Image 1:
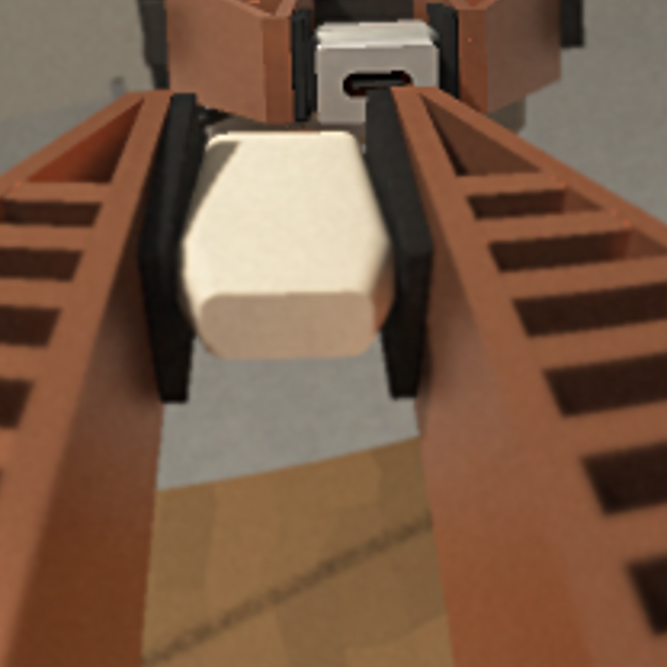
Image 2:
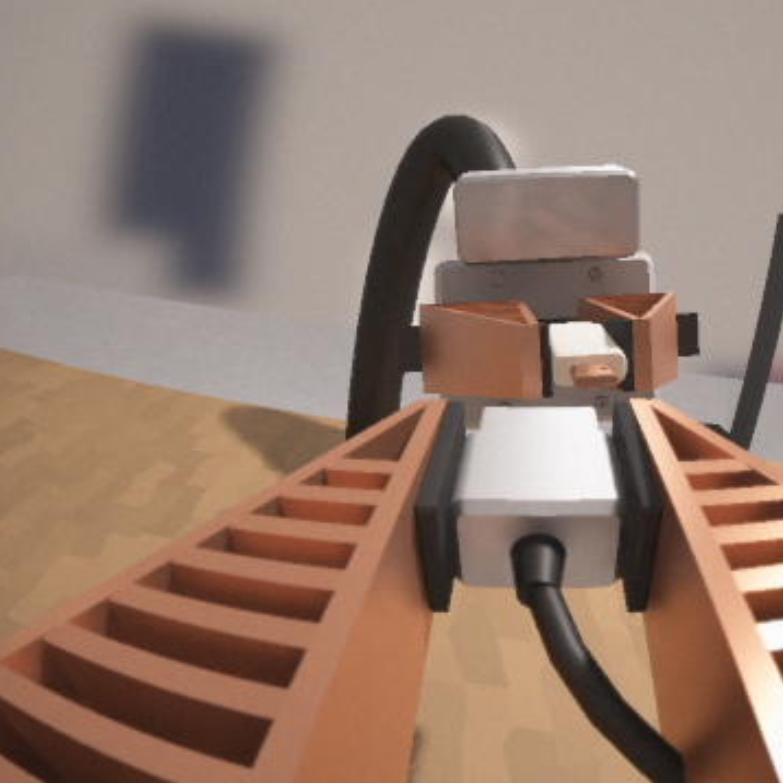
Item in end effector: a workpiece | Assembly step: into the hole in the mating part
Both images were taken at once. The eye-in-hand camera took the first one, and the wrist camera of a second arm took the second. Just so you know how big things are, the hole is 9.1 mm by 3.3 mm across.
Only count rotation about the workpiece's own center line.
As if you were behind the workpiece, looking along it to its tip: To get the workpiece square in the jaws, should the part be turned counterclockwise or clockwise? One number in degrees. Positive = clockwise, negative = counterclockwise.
0
